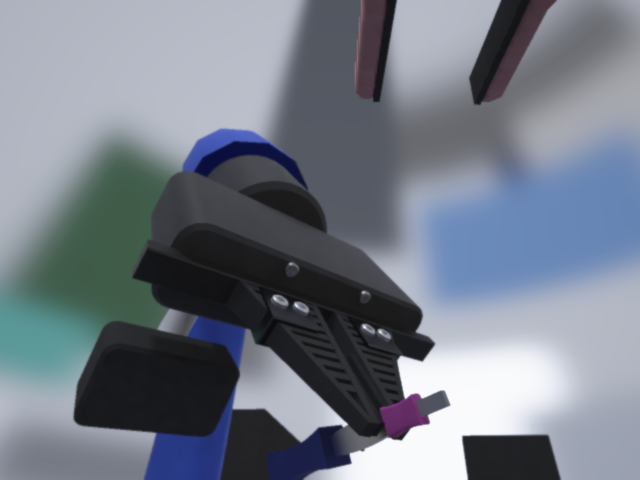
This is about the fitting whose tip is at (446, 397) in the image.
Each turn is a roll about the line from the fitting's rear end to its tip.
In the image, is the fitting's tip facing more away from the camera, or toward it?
toward
